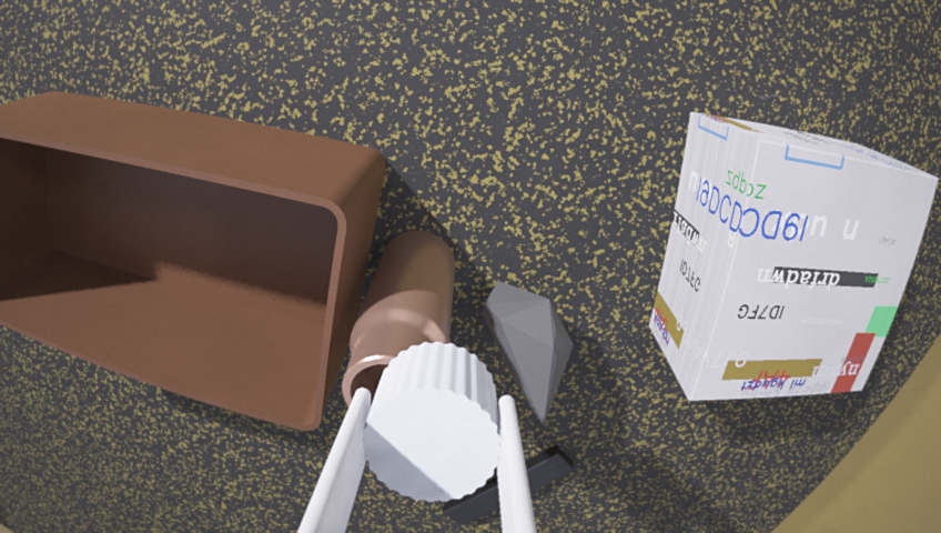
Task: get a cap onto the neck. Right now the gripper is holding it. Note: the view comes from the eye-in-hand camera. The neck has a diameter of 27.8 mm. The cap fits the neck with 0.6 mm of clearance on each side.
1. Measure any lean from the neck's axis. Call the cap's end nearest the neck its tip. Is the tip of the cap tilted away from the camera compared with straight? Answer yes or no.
yes
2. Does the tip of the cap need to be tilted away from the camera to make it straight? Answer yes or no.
no
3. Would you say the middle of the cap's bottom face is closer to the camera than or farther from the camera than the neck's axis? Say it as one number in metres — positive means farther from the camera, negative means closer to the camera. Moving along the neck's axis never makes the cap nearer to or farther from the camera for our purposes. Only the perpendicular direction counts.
-0.0058
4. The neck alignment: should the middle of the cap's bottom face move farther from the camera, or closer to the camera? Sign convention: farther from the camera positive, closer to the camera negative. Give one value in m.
+0.0058
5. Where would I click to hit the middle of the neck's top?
(388, 395)
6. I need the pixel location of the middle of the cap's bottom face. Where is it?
(437, 395)
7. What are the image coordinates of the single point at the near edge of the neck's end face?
(392, 359)
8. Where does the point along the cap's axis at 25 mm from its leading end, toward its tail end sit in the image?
(431, 444)
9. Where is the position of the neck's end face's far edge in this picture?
(384, 428)
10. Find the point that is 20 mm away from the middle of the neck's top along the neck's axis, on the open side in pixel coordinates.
(377, 443)
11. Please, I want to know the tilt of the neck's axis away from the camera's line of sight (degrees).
40 degrees
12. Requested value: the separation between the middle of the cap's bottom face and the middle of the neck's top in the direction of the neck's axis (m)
0.0033 m
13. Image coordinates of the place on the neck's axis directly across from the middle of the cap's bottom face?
(386, 402)
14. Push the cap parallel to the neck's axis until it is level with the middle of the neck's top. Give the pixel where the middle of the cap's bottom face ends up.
(437, 388)
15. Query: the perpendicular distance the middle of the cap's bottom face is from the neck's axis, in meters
0.0149 m
